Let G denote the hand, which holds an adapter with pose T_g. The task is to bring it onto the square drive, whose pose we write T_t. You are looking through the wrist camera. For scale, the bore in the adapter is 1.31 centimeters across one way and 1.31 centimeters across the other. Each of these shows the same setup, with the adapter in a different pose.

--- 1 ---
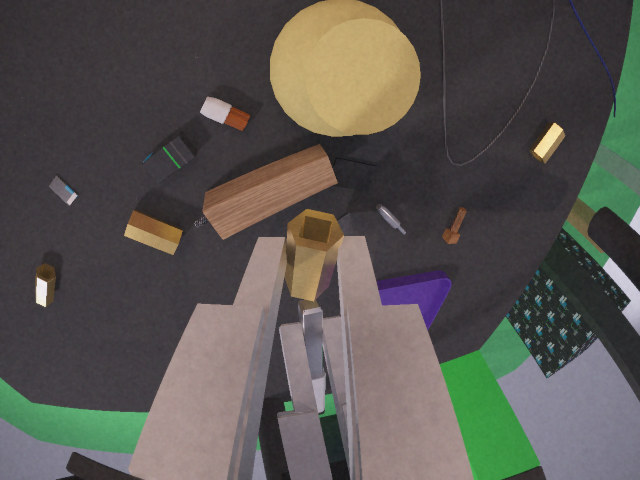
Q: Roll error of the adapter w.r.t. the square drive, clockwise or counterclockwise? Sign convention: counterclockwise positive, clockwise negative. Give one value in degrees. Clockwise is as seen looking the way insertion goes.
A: -26

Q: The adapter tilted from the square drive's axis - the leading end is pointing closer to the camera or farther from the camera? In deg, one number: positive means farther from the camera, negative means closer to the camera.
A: 20
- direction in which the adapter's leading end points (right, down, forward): [-0.13, 0.62, 0.77]

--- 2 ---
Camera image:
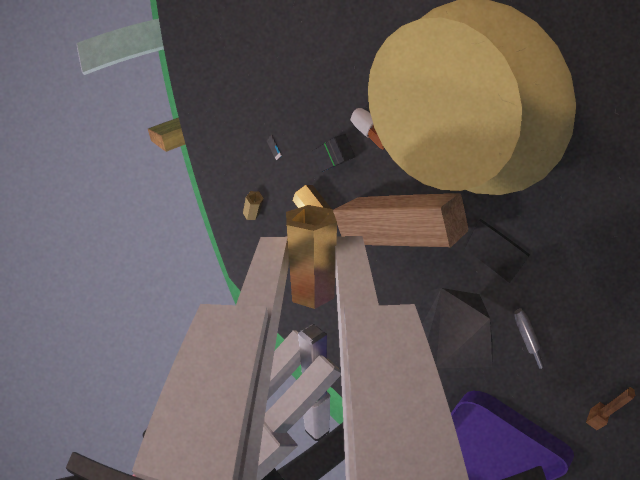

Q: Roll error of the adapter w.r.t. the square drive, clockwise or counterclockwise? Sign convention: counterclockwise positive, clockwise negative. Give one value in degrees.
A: 25

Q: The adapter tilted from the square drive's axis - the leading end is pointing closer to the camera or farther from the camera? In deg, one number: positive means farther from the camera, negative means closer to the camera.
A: 3
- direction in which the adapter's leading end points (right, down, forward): [0.00, 0.85, 0.53]

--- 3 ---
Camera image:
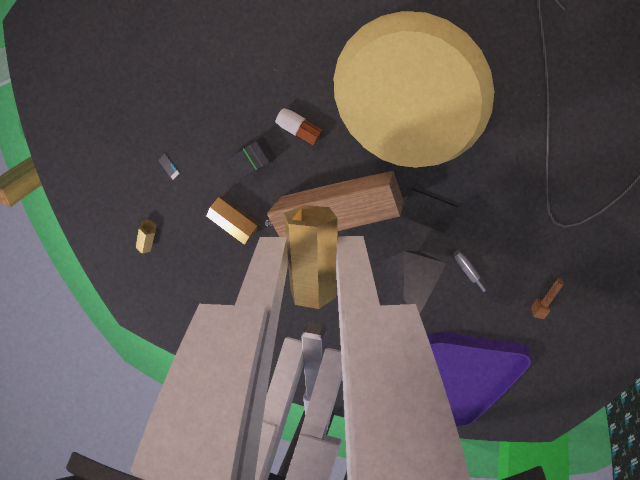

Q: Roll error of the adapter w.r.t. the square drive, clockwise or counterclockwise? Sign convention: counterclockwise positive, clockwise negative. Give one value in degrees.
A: 0

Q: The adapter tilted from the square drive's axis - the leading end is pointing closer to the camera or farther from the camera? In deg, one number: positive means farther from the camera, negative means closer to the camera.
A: 0
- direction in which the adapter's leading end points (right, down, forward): [0.02, 0.87, 0.48]

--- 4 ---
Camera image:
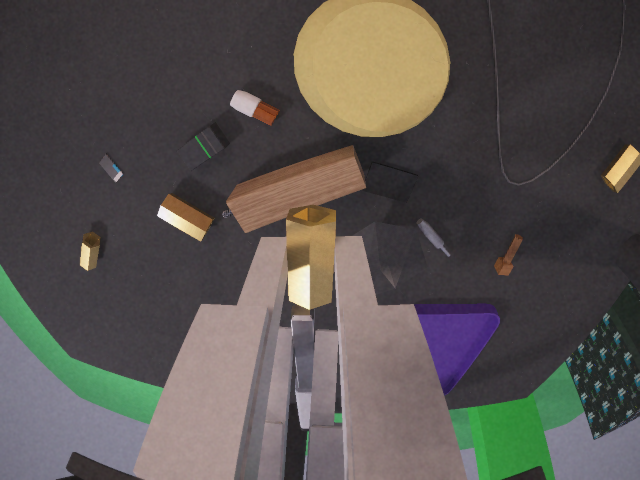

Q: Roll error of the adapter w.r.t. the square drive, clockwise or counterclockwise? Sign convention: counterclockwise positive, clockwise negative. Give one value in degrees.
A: -32

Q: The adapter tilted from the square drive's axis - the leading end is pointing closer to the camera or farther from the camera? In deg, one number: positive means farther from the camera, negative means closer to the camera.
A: 0
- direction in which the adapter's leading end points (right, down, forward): [-0.02, 0.88, 0.47]

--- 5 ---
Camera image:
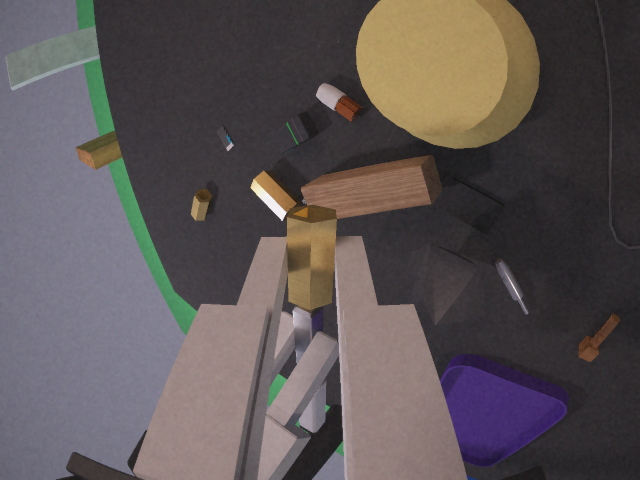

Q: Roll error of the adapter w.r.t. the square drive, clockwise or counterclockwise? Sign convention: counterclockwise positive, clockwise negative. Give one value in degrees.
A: 3

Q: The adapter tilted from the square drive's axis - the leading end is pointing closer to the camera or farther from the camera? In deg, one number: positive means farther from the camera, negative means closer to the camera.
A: -3
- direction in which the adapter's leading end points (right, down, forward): [-0.03, 0.91, 0.42]

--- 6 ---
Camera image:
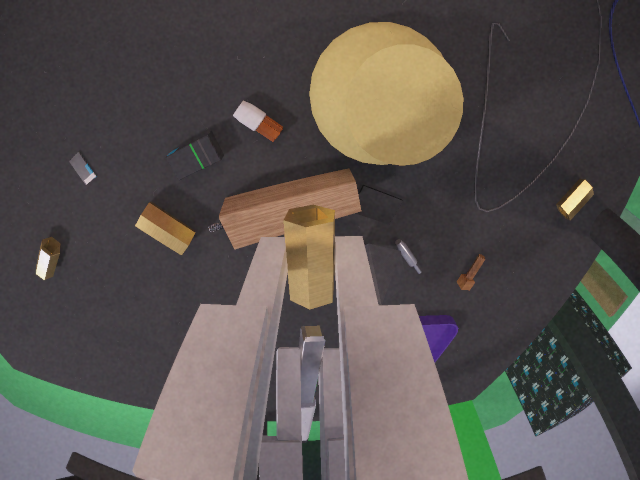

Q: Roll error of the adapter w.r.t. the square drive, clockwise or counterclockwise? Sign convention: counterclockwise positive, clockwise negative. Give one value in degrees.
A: 14

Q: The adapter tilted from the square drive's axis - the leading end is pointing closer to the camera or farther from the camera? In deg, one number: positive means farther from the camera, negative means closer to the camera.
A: 2
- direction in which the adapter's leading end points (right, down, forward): [0.01, 0.88, 0.48]

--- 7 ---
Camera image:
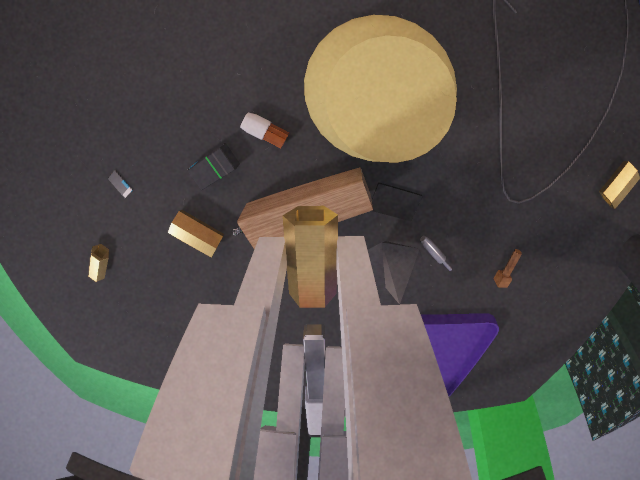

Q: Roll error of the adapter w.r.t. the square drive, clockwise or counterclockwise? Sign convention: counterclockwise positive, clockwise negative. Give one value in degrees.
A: 0

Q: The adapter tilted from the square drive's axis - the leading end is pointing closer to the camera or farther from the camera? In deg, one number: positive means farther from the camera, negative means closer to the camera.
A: 0
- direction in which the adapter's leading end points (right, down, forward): [0.01, 0.88, 0.48]

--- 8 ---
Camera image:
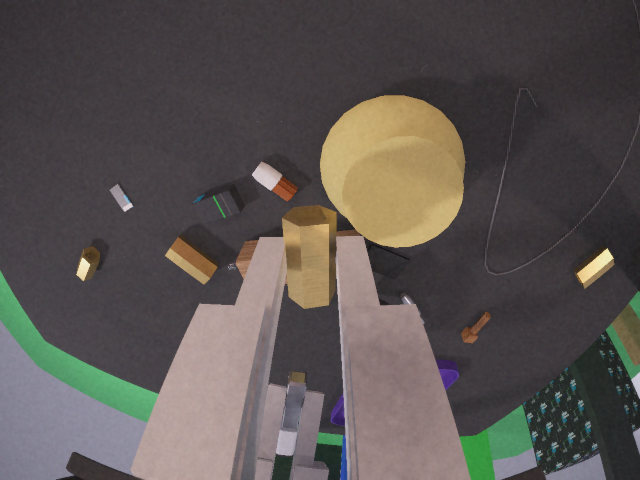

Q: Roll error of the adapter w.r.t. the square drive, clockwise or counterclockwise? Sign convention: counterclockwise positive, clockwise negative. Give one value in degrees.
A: 13

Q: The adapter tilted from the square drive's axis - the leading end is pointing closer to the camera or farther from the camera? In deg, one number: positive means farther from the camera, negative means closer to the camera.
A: 1
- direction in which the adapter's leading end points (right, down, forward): [0.01, 0.88, 0.48]
